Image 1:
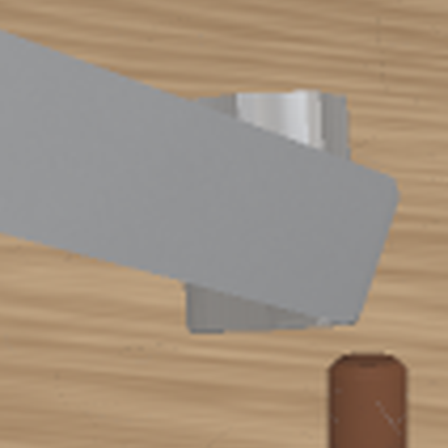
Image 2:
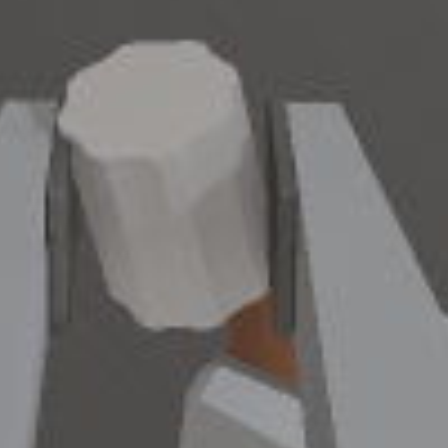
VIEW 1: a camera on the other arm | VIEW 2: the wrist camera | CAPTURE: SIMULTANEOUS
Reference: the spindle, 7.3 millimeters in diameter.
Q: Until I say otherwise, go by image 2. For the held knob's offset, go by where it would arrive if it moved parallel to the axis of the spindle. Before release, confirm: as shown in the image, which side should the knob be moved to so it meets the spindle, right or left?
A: Right
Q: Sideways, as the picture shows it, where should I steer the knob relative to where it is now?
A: Further right
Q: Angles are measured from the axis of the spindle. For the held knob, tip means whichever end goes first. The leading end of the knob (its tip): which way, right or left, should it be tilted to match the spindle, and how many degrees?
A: Left, 12°
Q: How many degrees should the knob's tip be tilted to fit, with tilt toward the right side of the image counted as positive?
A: -12°
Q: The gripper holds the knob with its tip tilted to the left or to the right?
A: The tip is tilted to the right.
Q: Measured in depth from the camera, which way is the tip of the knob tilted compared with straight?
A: Toward the camera
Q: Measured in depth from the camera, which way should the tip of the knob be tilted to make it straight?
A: Away from the camera
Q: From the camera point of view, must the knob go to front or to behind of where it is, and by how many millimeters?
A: To behind, 6 mm
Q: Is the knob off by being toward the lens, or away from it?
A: Toward the lens, 6 mm.
